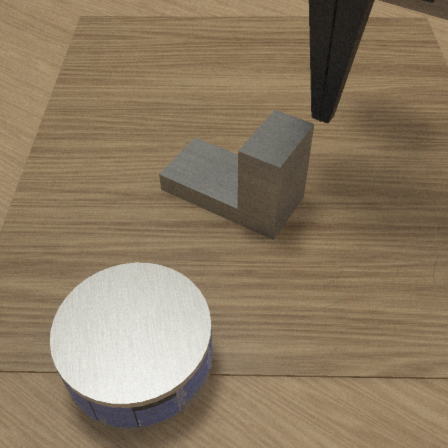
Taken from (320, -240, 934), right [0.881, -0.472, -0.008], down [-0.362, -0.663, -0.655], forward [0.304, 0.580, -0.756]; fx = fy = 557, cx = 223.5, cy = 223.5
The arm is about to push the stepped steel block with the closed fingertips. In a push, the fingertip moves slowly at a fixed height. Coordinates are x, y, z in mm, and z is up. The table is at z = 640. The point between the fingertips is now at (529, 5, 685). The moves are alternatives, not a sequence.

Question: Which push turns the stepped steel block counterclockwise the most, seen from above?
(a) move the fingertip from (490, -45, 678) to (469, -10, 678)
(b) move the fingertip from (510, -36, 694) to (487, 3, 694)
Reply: (b)
